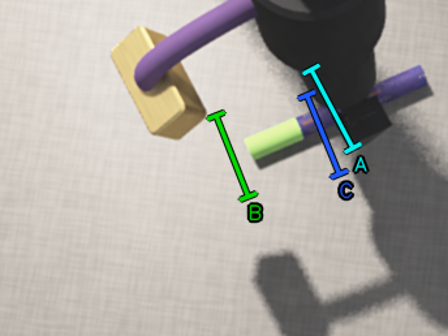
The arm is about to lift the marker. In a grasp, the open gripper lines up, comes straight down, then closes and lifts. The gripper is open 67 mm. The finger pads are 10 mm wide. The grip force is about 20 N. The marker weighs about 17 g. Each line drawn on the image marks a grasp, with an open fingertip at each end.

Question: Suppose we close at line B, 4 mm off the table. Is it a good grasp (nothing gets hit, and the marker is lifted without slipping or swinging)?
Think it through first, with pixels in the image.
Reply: Open fingertips: (216, 115) and (248, 196)
Way in: clear.
Between the pads: nothing. They close 8 mm to the side of it.
Answer: No.
